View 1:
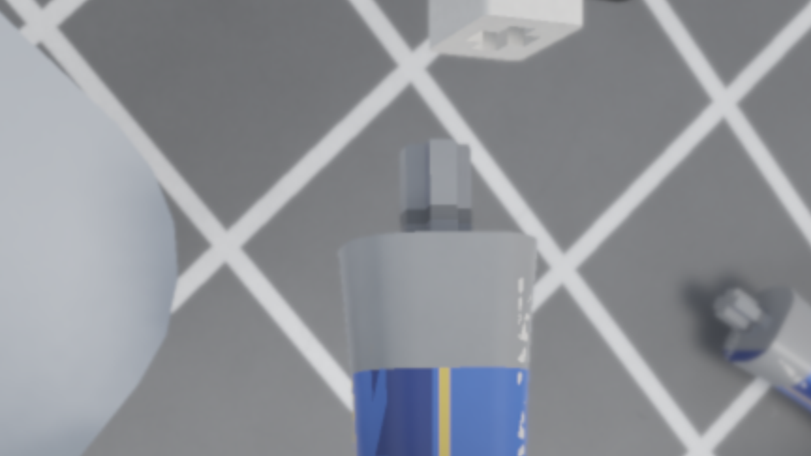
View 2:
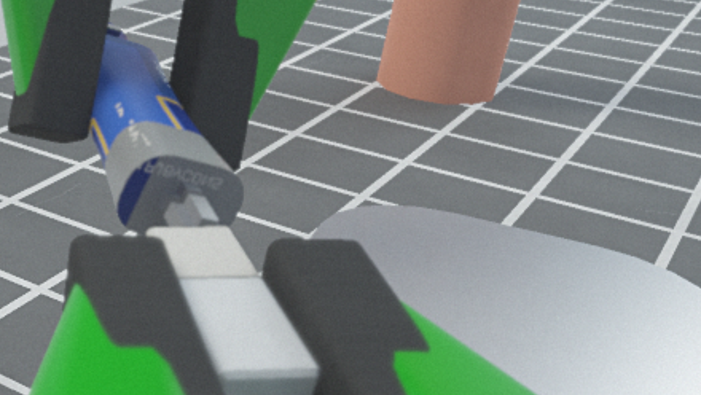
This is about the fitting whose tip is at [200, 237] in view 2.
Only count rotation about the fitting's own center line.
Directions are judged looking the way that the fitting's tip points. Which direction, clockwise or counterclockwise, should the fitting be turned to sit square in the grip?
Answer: clockwise

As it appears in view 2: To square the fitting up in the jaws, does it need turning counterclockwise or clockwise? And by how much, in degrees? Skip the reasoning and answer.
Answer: counterclockwise, 3 deg
